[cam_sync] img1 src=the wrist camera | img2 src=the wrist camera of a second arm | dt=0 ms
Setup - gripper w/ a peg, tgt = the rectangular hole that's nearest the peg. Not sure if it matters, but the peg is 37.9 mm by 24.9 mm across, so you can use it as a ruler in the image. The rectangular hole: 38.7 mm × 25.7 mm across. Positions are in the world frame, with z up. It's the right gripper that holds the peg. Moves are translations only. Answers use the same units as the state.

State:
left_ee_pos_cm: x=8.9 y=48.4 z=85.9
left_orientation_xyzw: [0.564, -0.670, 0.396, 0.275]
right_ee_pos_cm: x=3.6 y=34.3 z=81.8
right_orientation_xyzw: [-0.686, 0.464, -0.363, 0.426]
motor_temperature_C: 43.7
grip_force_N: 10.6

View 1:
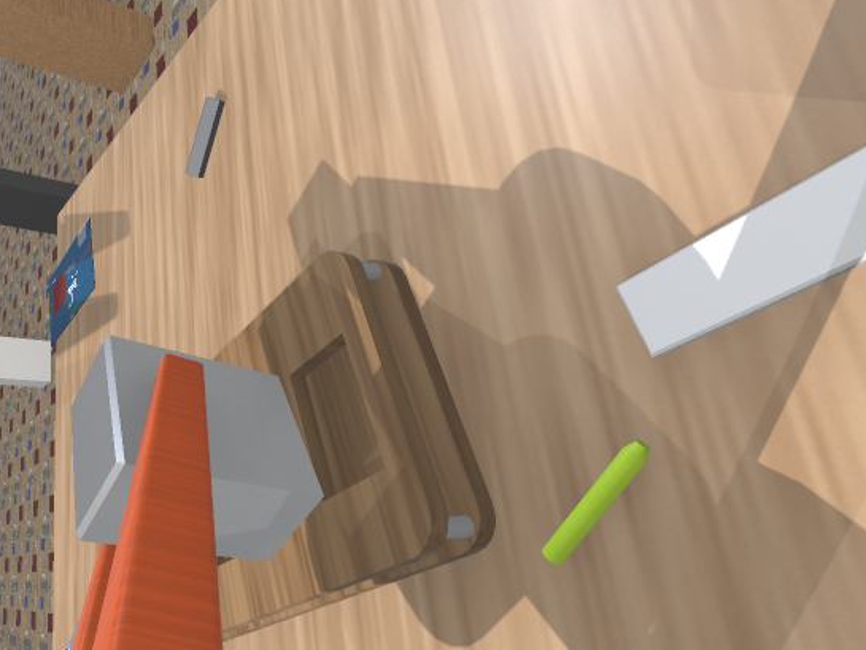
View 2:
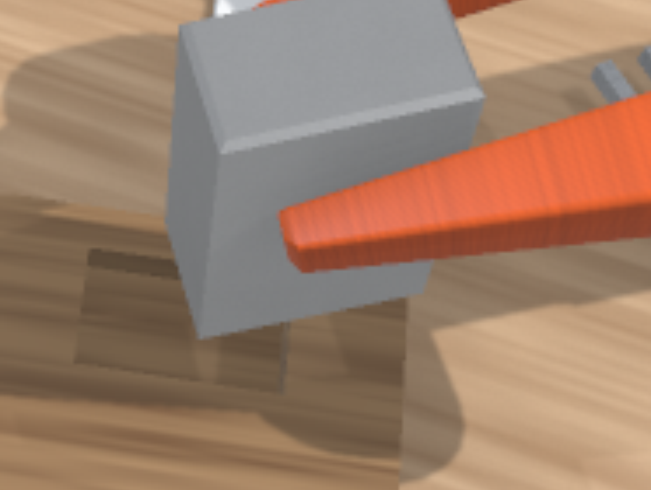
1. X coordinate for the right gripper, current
3.6
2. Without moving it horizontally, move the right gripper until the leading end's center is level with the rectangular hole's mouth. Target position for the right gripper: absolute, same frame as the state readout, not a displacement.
x=3.6 y=34.3 z=79.6
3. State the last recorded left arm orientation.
[0.564, -0.670, 0.396, 0.275]
